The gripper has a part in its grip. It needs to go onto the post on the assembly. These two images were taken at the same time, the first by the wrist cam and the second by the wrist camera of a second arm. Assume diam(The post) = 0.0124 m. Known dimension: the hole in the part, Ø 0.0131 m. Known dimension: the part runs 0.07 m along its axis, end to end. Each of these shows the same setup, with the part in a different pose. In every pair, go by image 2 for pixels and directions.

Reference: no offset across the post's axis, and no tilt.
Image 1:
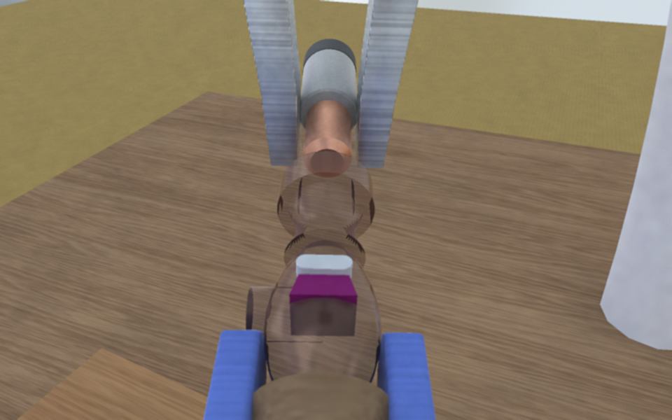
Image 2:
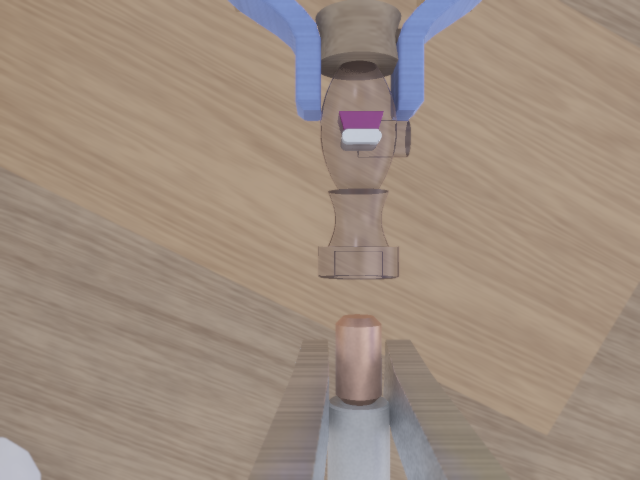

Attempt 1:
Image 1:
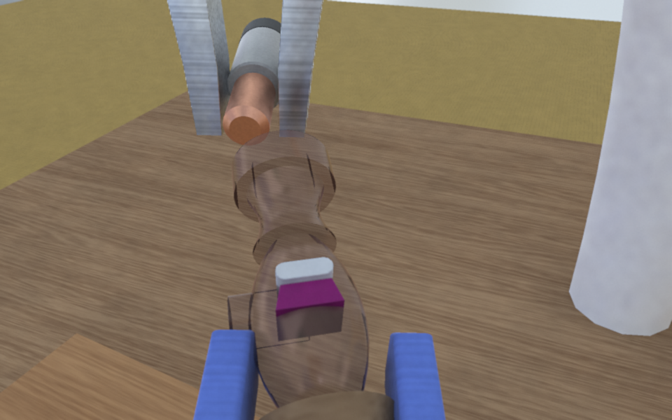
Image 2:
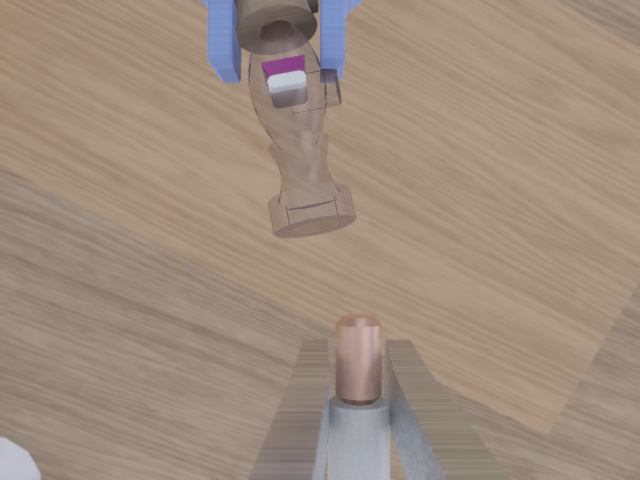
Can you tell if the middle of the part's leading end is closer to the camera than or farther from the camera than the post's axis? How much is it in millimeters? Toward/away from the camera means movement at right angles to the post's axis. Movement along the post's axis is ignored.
6.2 mm closer
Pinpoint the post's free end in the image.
(358, 316)

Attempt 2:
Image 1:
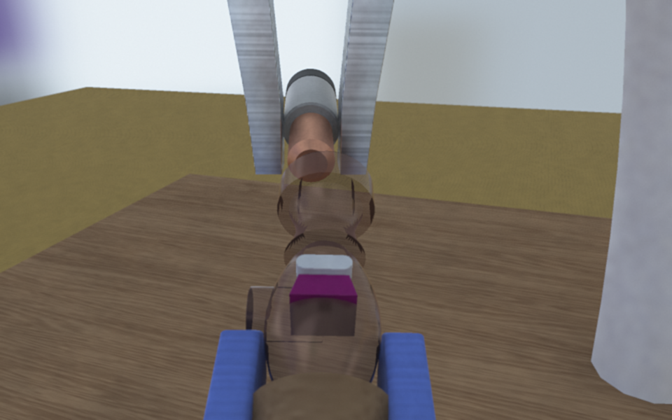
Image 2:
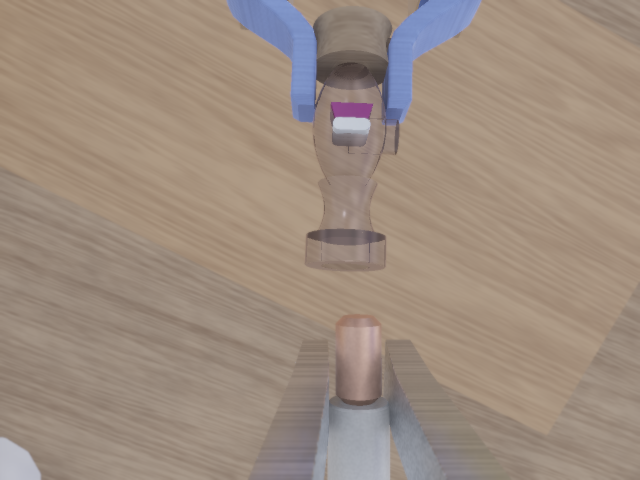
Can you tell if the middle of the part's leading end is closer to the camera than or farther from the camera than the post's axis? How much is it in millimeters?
0.4 mm closer
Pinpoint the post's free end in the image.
(358, 316)

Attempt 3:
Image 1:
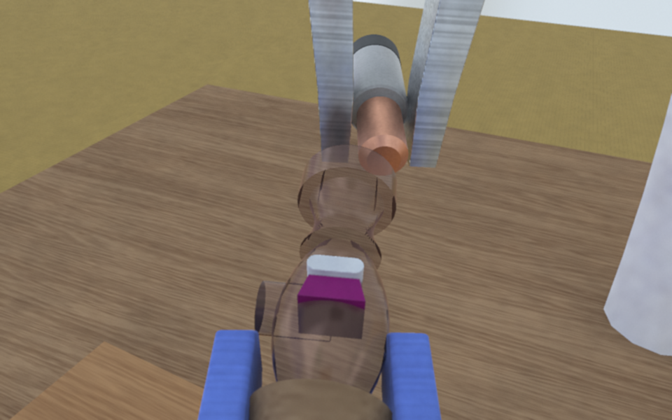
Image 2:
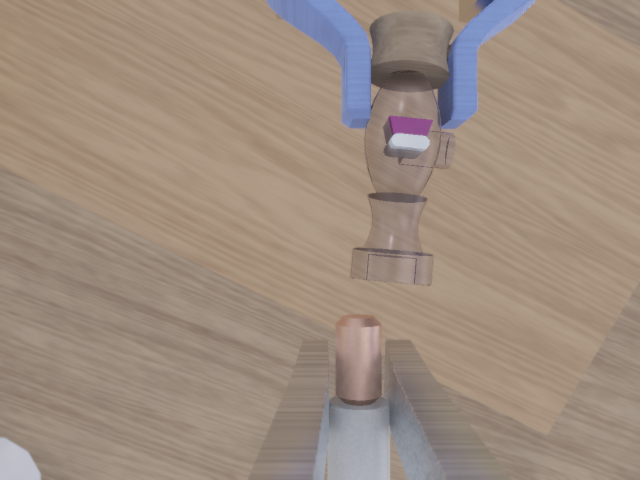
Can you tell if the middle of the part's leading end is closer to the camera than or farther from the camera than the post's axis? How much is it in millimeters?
1.0 mm farther
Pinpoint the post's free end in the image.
(358, 316)
